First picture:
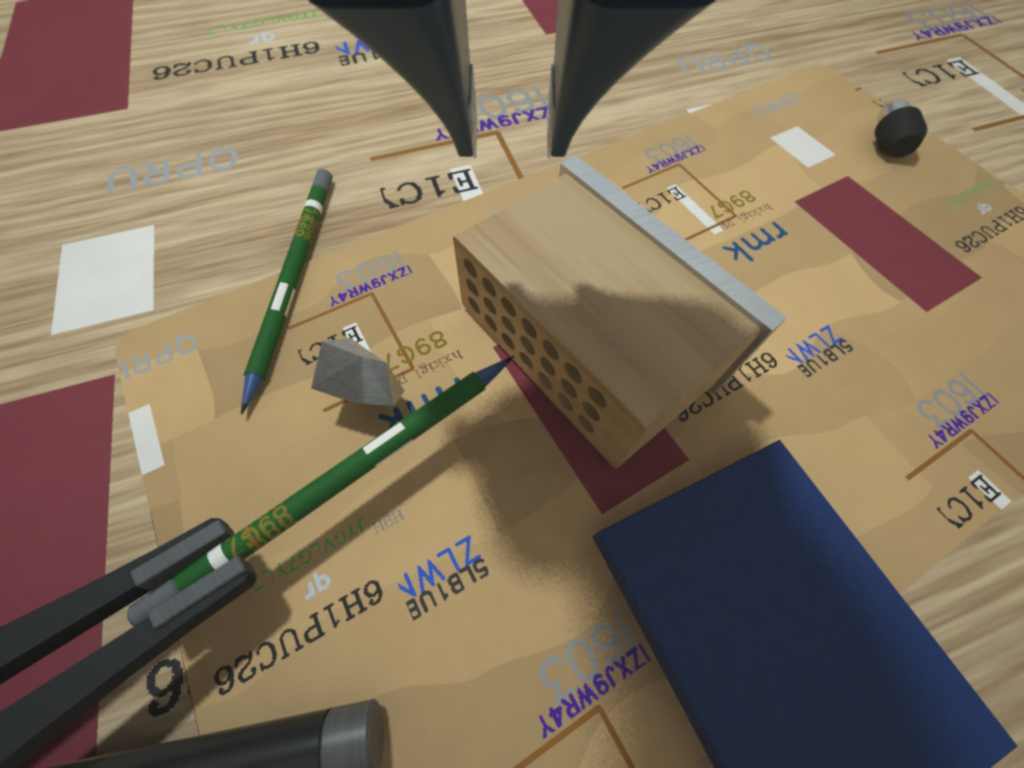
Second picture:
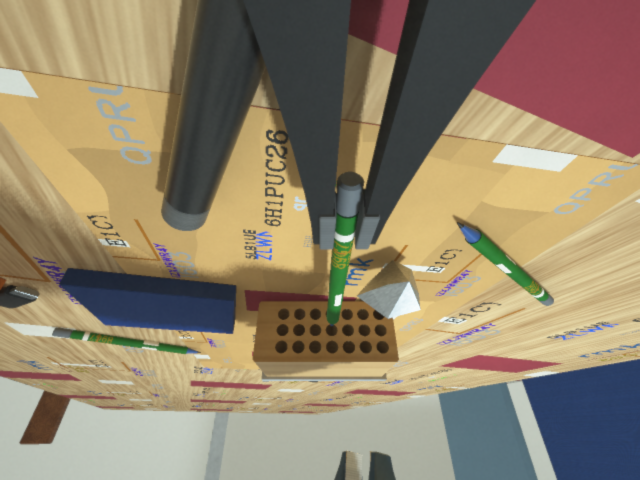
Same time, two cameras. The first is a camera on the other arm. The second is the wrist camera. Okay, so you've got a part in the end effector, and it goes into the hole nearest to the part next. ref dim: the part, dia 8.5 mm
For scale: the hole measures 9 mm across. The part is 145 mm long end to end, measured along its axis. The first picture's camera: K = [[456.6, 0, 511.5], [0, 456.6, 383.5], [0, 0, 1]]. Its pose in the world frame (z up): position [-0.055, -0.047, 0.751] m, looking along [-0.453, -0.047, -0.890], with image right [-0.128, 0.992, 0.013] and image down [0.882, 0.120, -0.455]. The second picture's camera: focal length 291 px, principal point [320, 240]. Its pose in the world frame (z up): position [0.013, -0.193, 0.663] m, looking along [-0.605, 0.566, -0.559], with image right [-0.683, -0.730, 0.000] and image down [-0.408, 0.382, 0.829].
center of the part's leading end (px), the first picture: [513, 356]
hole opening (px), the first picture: [527, 345]
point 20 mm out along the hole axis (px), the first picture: [487, 373]
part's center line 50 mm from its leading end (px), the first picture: [405, 431]
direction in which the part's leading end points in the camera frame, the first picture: [0.78, -0.56, 0.30]
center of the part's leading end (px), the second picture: [331, 326]
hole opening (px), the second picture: [331, 330]
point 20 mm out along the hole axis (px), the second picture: [332, 321]
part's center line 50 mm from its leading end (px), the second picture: [335, 299]
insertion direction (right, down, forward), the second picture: [-0.01, 0.56, 0.83]
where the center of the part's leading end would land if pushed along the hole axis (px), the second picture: [331, 329]
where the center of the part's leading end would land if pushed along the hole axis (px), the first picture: [527, 346]
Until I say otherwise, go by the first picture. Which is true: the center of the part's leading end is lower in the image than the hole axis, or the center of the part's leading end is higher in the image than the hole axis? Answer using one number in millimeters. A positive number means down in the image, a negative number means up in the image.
0.5
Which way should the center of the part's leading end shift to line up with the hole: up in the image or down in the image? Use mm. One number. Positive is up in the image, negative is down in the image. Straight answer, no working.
0.5
